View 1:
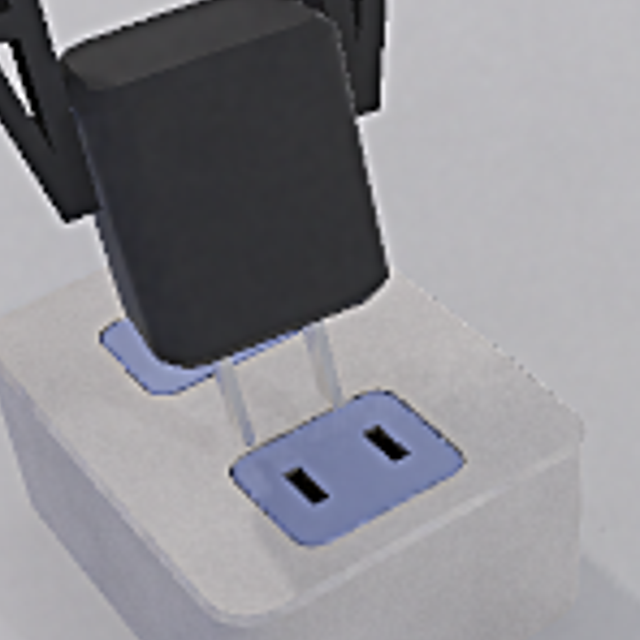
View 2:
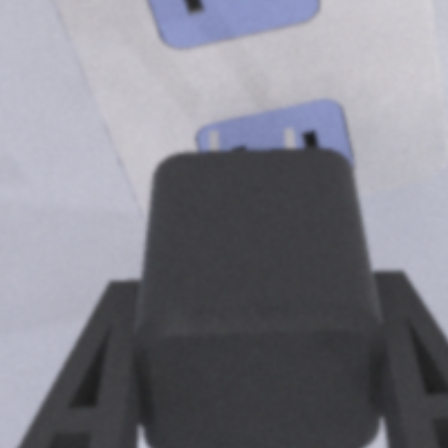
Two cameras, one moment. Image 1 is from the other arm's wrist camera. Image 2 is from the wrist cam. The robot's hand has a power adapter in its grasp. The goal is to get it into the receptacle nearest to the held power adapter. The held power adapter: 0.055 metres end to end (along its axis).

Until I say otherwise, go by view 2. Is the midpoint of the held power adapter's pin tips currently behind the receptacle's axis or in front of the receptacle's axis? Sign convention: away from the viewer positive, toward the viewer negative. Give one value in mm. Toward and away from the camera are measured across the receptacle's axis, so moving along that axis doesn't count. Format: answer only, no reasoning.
-8
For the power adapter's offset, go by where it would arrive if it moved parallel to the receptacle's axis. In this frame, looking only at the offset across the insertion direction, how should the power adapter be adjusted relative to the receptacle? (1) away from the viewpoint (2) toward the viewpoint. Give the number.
1
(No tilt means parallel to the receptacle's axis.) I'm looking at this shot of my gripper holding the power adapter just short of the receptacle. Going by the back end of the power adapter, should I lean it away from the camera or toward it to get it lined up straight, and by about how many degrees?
Away from the camera, 11°
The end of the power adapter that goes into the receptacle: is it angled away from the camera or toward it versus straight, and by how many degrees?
Away from the camera, 11°
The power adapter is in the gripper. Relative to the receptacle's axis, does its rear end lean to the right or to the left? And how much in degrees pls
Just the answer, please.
3° left
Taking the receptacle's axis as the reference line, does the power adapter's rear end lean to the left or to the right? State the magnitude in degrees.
3° left
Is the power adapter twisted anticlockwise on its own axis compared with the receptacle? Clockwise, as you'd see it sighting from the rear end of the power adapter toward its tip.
no
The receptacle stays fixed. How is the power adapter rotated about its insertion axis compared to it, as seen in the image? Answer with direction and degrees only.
clockwise 11 degrees
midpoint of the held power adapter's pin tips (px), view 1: (288, 417)
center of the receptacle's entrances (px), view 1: (346, 464)
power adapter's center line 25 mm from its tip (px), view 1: (242, 254)
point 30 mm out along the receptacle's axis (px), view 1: (327, 282)
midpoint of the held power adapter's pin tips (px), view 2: (251, 144)
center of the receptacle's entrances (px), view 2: (277, 153)
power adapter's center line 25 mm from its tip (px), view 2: (255, 240)
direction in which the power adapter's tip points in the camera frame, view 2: [-0.03, -0.44, 0.90]
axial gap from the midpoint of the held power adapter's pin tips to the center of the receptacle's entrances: 5 mm
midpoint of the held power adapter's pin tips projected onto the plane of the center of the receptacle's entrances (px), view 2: (249, 125)
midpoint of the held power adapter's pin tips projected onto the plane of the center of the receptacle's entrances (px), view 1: (292, 443)
